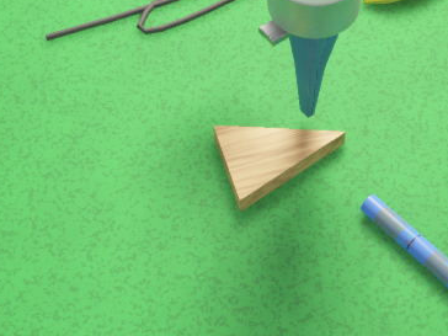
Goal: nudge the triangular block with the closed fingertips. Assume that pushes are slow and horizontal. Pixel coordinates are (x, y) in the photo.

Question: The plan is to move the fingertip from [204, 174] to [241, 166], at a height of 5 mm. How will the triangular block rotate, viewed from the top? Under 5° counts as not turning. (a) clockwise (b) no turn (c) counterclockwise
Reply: b
